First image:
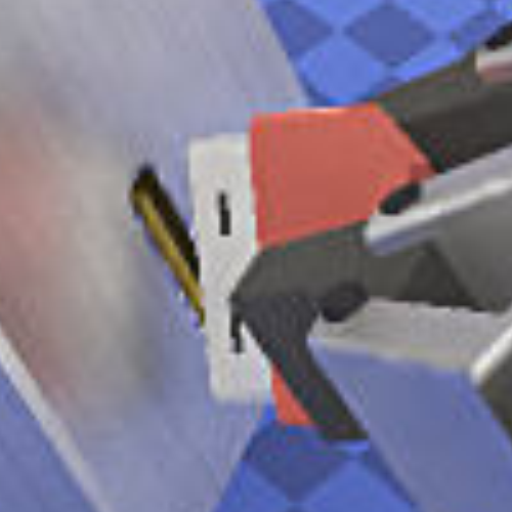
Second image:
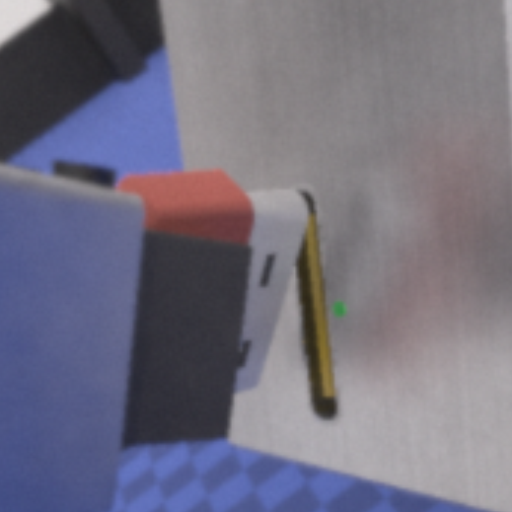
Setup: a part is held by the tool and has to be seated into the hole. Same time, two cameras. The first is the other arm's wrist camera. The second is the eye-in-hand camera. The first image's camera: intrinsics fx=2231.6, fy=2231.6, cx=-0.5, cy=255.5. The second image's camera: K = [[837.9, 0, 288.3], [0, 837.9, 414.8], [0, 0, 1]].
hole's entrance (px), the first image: (192, 273)
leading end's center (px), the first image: (211, 270)
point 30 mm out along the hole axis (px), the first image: (428, 264)
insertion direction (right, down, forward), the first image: [-0.78, 0.03, 0.63]
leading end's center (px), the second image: (271, 296)
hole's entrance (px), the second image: (313, 308)
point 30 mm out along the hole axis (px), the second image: (98, 349)
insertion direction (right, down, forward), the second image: [0.81, -0.22, 0.55]
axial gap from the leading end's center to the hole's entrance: 4.8 mm
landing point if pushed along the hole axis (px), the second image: (301, 291)
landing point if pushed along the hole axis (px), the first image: (176, 272)
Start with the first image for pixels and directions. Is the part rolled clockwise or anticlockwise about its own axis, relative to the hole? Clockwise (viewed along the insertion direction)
clockwise
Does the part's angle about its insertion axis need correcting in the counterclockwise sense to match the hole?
Yes.
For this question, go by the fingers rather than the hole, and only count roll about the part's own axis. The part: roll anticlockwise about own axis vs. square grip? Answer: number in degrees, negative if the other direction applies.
-30
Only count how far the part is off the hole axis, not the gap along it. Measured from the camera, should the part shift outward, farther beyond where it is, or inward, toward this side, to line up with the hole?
Outward
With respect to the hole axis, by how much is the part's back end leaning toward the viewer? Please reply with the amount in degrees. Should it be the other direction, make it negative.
0
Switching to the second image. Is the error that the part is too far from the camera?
Yes
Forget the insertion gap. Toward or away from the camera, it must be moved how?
Toward the camera
